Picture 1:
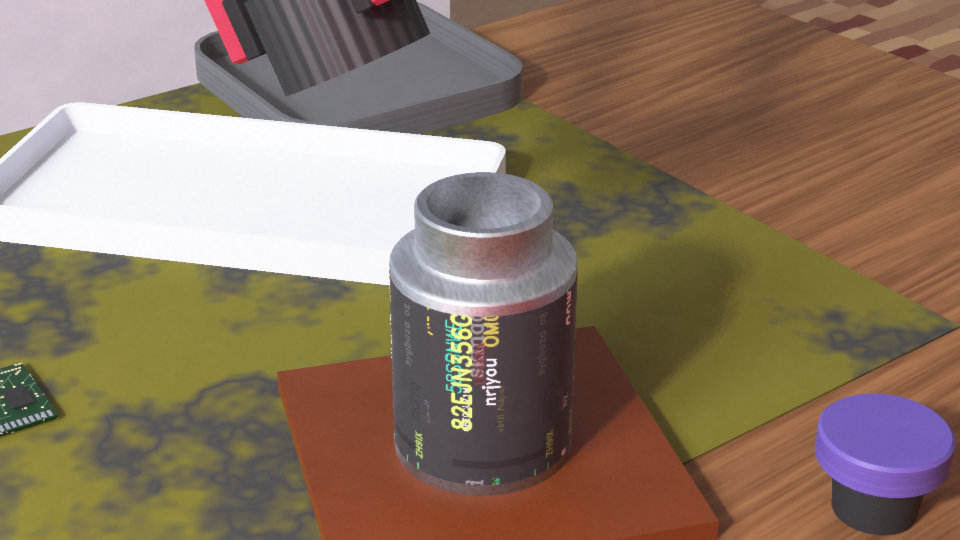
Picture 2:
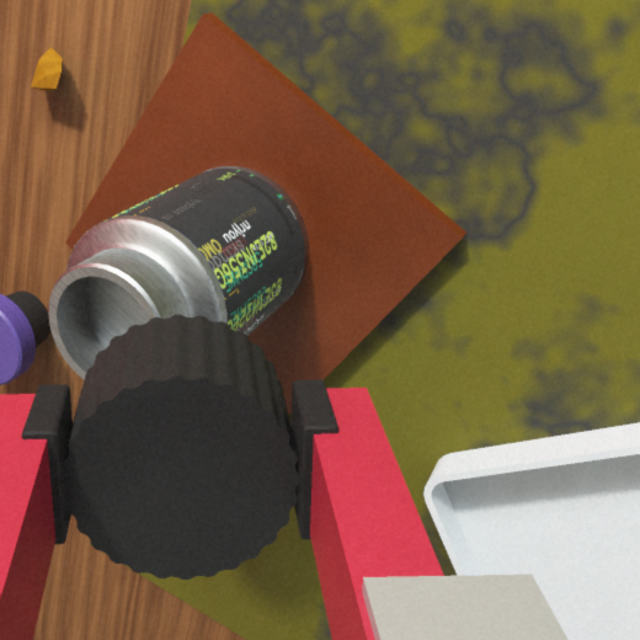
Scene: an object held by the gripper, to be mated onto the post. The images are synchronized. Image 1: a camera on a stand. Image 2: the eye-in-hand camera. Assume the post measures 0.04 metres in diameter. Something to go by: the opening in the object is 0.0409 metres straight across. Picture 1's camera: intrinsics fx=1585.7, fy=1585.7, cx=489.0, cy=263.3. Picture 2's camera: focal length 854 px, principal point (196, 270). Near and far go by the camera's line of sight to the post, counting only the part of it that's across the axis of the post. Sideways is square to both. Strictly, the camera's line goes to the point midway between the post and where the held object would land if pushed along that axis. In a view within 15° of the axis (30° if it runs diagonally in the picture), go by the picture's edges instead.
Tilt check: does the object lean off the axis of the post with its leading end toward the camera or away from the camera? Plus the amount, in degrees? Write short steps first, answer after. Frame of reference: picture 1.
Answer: If it were straight, the object would be seen about 68° from end-on
It's seen about 88° from end-on
Its back end leans 88 - 68 = 20° away from the camera, so its leading end points toward the camera
So: toward, 20°

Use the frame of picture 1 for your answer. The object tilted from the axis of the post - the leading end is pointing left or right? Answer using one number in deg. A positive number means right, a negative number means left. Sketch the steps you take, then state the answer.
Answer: Leading end at (358, 64)
10 mm back along its center line: (344, 32)
If it were straight, that would be at (356, 32)
The difference has a component of 13.3 px left
At about 3.48 px/mm, that's 13.3 / 3.48 = 3.8 mm
Its back end leans asin(3.8 / 10) = 22° that way, so its leading end points right
So: 22

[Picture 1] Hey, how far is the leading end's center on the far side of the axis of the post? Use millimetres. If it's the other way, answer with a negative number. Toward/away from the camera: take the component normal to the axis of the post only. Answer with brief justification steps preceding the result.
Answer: Picture 1: leading end at (358, 64), post at (483, 201)
Picture 2: leading end at (182, 408), post at (103, 331)
Let g be the gap along the axis, d the offset away from picture 1's camera, and s the offset to the right in picture 1
s ≈ -35.4 mm
In picture 1 it looks 39.6 mm out along the axis: 0.89 g + 0.46 d + 0.02 s = 39.6
In picture 2 it looks 24.1 mm across the axis (down is positive): 1.0 d + 0.05 s = 24.1
Solving: g = 31.9 mm, d = 25.9 mm
So: 25.9
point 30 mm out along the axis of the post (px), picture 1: (483, 105)
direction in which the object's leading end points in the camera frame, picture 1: [0.39, 0.90, 0.18]
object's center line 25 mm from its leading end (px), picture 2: (181, 471)
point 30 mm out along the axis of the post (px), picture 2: (35, 377)
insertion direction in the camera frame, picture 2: [0.48, -0.33, 0.81]
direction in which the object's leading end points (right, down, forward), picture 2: [-0.01, -0.35, 0.94]
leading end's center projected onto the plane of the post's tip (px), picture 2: (244, 350)
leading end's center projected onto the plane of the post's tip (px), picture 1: (362, 164)

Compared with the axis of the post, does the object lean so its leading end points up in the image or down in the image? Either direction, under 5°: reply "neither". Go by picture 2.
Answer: up

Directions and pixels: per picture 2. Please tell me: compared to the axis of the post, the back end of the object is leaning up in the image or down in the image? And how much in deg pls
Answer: down, 19°
